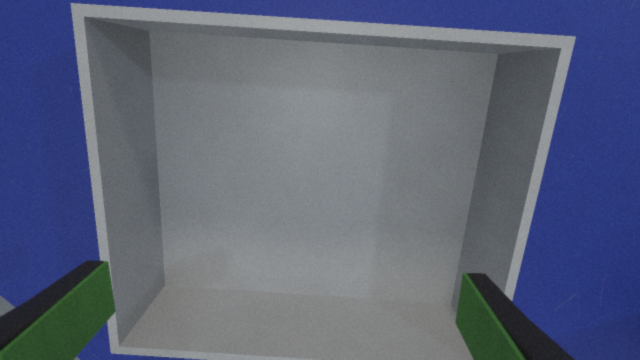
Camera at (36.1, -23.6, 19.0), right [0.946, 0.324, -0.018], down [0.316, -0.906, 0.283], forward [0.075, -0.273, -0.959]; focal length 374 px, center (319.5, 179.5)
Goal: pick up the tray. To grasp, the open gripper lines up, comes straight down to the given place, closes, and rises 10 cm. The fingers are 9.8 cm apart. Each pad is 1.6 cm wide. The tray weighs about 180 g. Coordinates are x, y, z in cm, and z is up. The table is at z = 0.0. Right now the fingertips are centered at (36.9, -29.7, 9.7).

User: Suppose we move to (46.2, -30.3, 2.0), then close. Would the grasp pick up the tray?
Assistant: Yes.

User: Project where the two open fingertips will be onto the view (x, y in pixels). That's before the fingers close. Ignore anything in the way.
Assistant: (376, 265) and (571, 272)

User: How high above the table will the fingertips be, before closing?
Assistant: 2.0 cm

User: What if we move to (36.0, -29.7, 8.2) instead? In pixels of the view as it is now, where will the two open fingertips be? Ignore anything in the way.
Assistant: (110, 251) and (415, 261)

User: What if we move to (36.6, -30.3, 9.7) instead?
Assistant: (99, 299) and (440, 311)

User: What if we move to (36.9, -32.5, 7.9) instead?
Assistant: (127, 322) and (407, 332)

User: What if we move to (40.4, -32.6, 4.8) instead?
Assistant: (241, 301) and (465, 309)
